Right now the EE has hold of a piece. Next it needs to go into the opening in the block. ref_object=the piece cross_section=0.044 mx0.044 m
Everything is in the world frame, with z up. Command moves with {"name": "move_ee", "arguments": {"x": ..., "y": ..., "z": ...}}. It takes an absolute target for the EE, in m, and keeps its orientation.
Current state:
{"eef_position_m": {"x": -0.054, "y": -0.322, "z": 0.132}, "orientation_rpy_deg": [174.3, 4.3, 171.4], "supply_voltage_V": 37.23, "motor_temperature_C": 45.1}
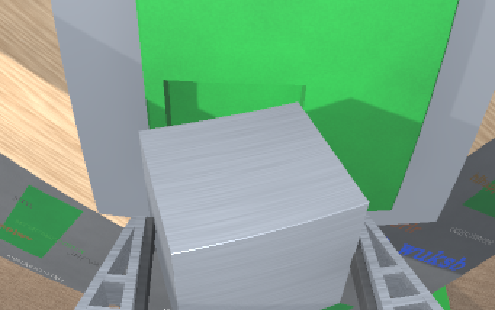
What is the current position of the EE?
{"x": -0.054, "y": -0.322, "z": 0.132}

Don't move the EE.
{"name": "move_ee", "arguments": {"x": -0.054, "y": -0.322, "z": 0.132}}

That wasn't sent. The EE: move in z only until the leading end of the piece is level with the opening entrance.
{"name": "move_ee", "arguments": {"x": -0.054, "y": -0.322, "z": 0.106}}
